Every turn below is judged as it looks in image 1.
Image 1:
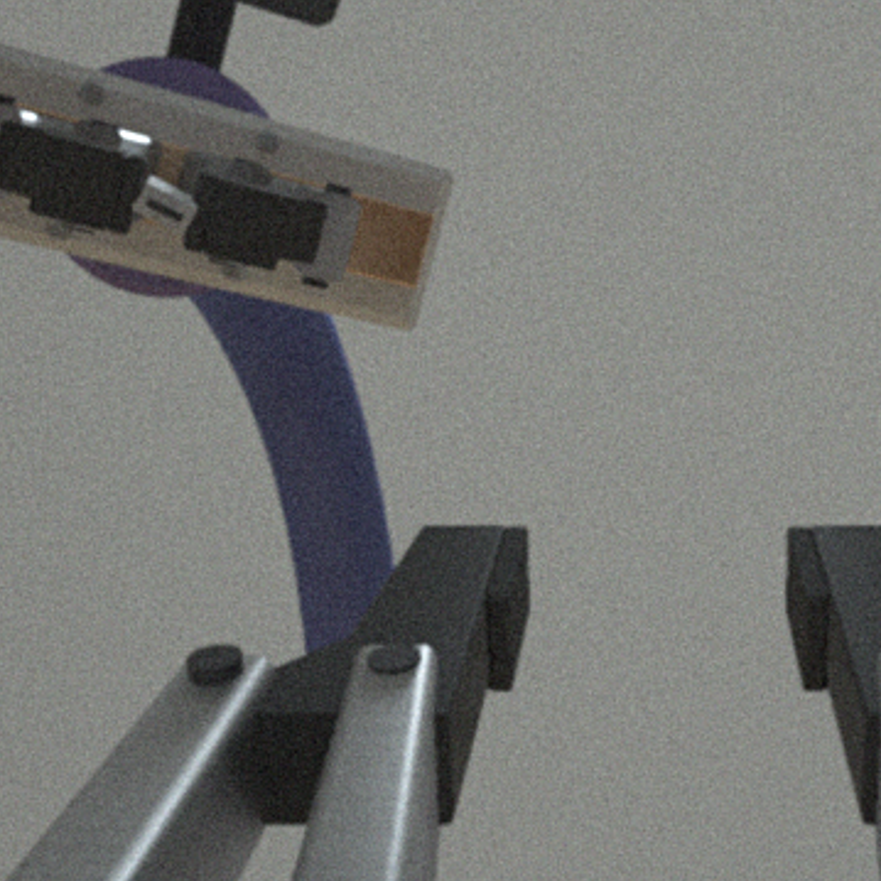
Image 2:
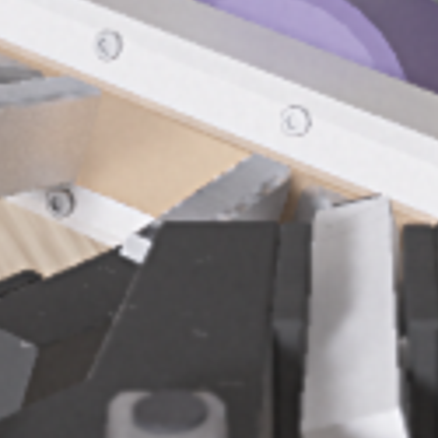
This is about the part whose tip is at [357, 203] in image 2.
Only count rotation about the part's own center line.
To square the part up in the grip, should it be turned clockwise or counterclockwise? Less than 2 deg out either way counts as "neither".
counterclockwise
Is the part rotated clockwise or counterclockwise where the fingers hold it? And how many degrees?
14.2 deg clockwise
